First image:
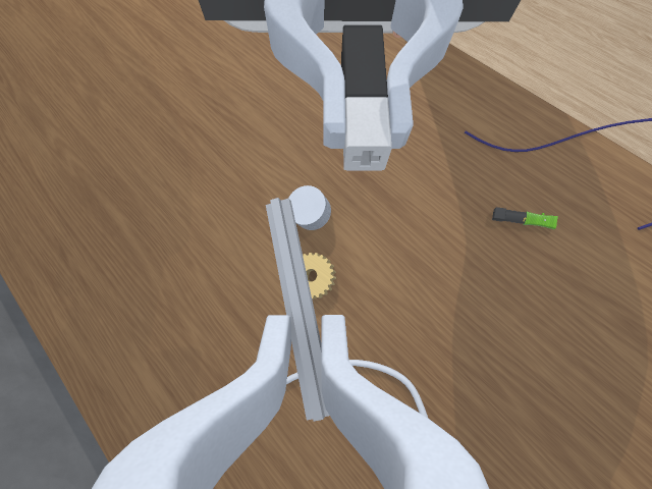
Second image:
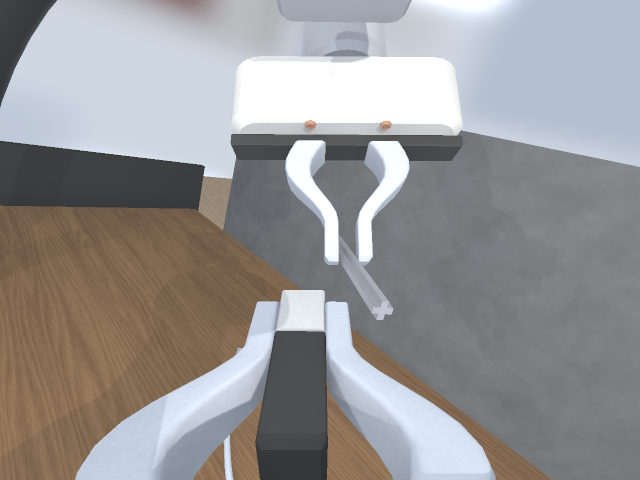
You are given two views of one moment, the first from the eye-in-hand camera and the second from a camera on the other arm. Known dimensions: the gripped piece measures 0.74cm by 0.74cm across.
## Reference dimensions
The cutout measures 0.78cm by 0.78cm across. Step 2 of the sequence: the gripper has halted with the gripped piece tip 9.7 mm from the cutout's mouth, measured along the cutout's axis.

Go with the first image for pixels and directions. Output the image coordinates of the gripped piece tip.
(278, 202)

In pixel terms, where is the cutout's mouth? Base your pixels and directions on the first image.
(366, 159)

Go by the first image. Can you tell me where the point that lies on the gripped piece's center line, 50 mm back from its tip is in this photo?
(313, 374)

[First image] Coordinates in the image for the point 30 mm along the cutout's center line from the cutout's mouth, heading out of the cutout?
(371, 259)

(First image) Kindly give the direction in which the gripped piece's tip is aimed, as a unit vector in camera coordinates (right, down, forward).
[-0.22, -0.94, 0.25]

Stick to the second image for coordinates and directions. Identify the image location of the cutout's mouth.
(303, 307)

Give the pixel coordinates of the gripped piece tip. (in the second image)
(382, 310)

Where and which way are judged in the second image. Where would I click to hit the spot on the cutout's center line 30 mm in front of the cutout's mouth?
(307, 258)

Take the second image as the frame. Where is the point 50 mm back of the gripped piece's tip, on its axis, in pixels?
(341, 250)

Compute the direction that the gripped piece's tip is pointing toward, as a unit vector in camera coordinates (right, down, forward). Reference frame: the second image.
[0.21, 0.38, -0.90]

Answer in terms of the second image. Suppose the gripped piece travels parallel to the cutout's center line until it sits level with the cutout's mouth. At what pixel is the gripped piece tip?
(388, 330)

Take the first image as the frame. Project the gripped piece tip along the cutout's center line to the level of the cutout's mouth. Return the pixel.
(279, 174)

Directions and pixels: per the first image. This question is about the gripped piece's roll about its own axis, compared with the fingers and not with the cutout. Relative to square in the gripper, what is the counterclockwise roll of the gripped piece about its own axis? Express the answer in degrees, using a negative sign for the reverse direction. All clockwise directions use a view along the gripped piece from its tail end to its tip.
12

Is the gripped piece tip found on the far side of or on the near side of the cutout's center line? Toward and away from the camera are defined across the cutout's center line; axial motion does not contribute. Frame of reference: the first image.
Far side

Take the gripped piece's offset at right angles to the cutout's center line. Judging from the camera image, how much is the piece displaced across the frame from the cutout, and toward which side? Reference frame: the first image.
26 mm toward the left

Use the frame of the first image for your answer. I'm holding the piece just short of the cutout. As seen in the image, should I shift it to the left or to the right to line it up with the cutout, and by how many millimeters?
To the right, 26 mm

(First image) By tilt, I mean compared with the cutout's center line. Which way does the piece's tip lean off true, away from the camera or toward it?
Toward

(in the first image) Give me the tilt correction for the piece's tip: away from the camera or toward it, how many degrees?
Away from the camera, 3°

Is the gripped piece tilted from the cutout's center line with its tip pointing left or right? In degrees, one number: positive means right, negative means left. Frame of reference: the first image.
-12

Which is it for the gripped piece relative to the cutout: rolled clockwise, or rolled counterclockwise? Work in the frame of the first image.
Counterclockwise
